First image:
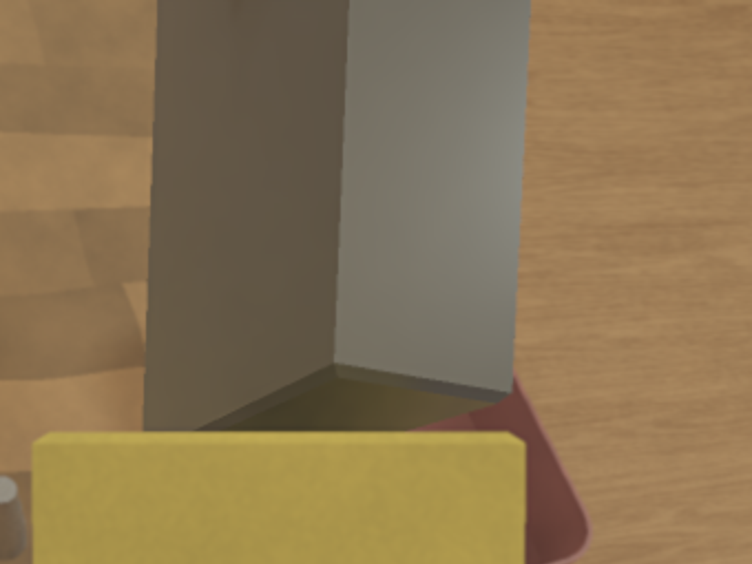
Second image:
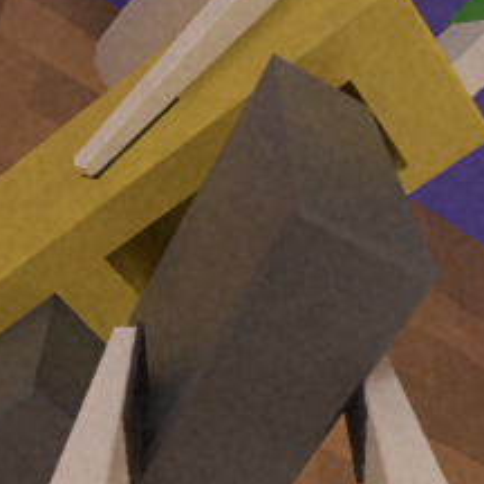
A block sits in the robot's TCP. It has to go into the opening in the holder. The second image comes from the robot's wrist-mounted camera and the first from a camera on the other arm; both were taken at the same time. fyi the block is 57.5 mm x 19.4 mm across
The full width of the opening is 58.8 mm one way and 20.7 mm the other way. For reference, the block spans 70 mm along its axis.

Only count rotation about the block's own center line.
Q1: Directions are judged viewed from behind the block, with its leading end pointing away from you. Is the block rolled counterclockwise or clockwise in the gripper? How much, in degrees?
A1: 30° clockwise
